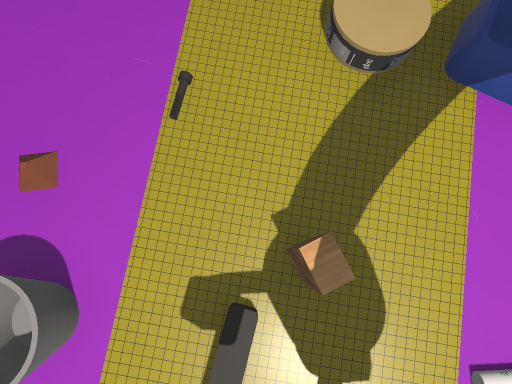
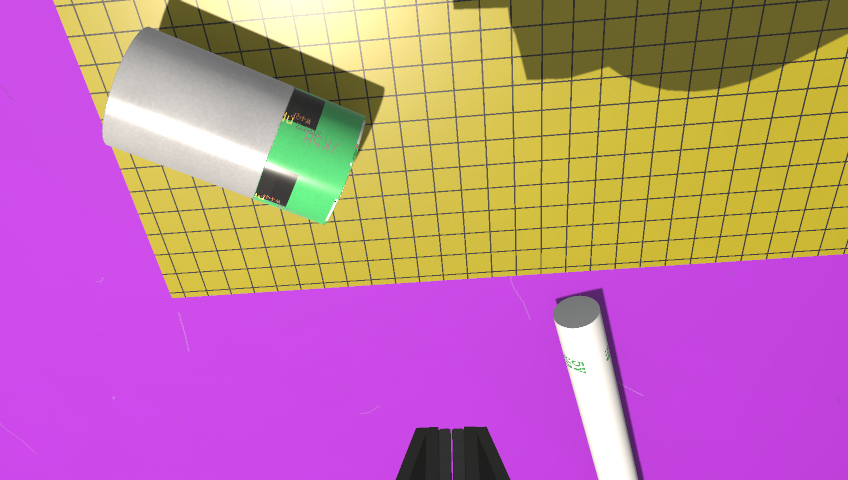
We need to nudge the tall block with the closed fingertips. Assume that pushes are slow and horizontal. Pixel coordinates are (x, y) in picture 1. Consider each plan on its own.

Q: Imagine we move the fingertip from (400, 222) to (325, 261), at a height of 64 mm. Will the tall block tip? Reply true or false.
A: true

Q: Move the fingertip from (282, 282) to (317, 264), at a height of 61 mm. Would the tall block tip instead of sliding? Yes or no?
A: Yes
